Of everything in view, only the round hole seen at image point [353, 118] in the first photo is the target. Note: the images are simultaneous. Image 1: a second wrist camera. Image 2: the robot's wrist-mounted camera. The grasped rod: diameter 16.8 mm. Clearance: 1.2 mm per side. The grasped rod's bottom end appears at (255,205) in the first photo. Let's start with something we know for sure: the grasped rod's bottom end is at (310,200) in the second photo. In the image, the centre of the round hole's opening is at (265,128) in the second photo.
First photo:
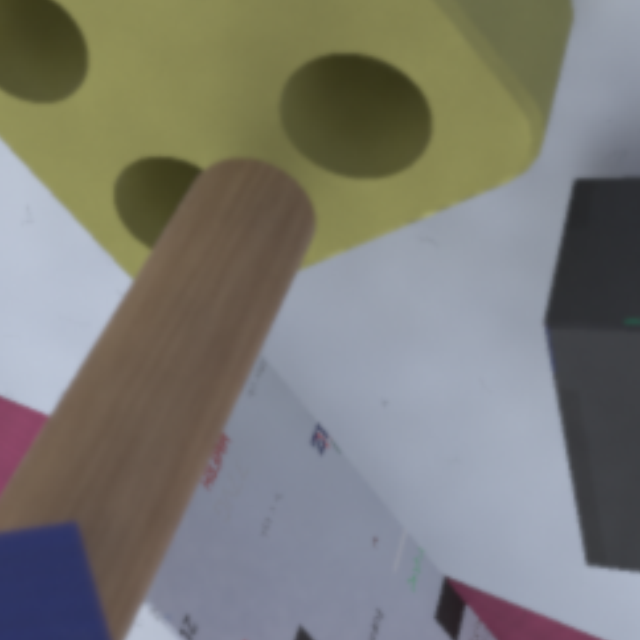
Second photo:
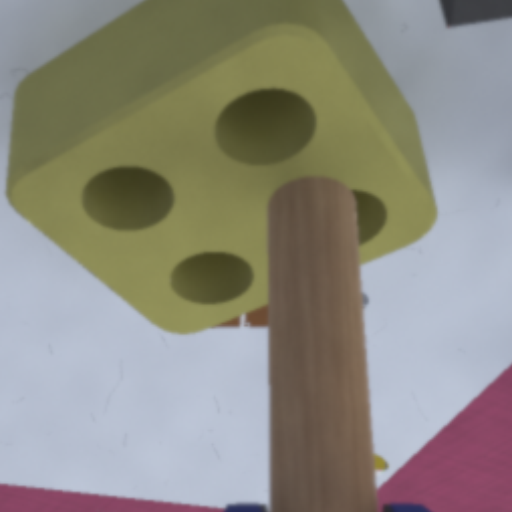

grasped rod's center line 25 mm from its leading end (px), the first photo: (192,323)
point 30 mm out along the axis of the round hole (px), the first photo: (288,270)
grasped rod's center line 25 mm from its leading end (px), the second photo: (314,302)
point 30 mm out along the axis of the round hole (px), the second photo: (278,250)
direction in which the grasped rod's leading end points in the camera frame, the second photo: [0.07, -0.84, 0.53]
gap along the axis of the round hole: 8.2 mm
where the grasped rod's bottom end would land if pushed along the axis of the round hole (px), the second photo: (306,170)
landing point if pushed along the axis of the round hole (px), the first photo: (273,168)

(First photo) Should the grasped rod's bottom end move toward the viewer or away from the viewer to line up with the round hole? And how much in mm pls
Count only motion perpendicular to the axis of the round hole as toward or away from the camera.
12.9 mm toward

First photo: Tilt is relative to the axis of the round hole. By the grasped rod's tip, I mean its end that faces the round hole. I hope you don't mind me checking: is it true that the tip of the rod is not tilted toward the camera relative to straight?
Yes

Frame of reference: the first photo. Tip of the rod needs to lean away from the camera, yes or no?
No

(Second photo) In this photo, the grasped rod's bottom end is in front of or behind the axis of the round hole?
behind
